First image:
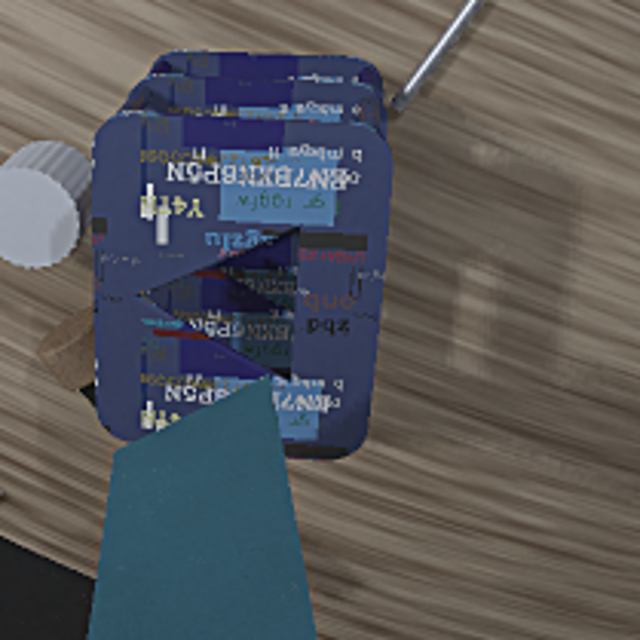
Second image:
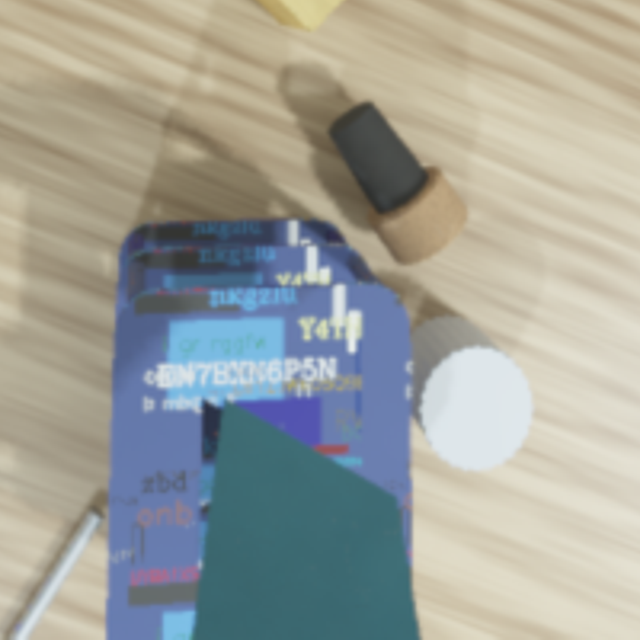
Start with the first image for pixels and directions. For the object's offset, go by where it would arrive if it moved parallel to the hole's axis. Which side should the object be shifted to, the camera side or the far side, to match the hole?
The camera side, 18.6 mm.

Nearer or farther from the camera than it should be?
farther

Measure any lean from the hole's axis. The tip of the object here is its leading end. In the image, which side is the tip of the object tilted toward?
Left

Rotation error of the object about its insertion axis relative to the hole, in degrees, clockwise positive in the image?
-2

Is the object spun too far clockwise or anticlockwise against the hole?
anticlockwise

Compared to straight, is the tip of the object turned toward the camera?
No

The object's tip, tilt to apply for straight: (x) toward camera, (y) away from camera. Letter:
x
